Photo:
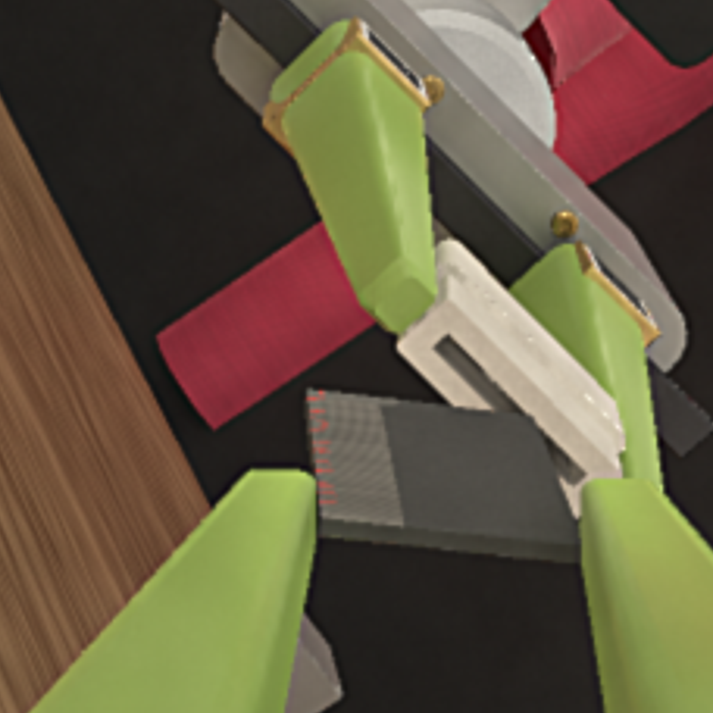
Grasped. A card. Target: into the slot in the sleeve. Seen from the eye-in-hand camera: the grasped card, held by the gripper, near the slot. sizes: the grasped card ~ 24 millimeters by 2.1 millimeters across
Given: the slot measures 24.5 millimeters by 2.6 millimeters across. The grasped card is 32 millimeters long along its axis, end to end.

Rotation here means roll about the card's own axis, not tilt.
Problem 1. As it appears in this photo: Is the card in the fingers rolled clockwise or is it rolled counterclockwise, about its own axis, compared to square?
Clockwise

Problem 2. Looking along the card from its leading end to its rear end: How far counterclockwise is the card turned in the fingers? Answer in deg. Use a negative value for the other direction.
+8

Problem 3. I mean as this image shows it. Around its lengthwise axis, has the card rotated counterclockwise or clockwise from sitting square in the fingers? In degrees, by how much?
Clockwise, 8°

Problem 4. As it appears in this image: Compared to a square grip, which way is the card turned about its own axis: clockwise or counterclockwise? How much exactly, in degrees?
Clockwise, 8°
